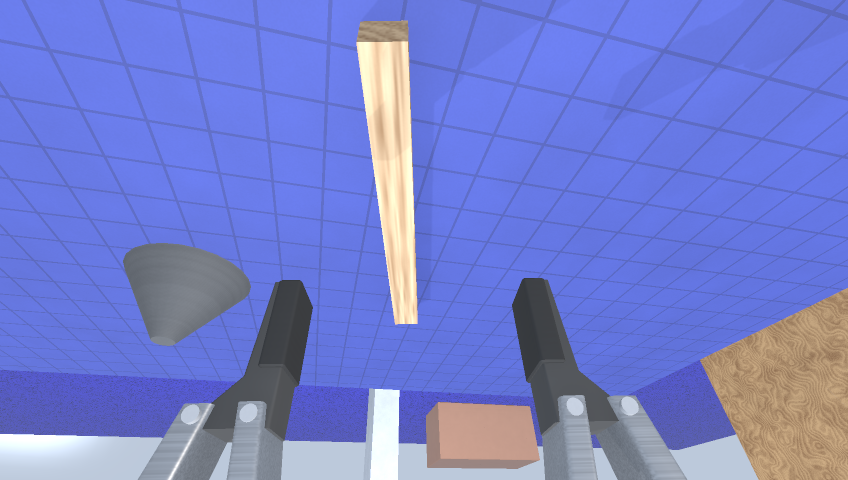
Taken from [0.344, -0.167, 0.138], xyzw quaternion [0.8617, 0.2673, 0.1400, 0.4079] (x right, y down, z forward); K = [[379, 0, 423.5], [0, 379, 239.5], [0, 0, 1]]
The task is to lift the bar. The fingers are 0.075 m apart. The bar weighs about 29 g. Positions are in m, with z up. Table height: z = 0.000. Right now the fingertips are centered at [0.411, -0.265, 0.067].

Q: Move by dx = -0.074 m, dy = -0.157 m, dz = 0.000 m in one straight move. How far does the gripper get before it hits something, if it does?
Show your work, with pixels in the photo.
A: Path of the gripper's tip: [413, 293] to [131, 382]
Height above the table: 0.067 m to 0.067 m
Nothing is in the way.
Answer: All the way
